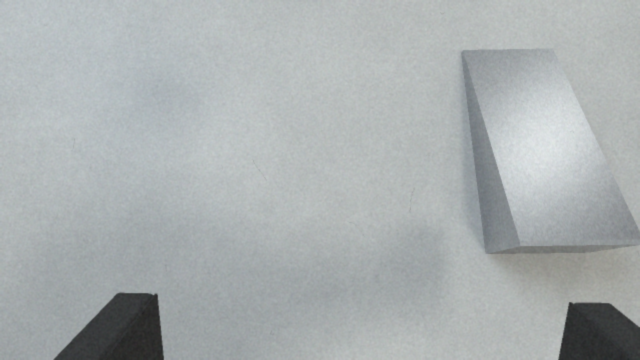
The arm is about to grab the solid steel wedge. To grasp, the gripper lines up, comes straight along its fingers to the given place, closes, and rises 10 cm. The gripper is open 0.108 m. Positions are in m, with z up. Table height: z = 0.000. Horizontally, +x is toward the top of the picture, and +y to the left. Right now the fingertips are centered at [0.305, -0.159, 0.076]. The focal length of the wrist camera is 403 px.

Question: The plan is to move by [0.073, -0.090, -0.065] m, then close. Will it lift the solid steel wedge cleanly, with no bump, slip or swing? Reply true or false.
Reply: true
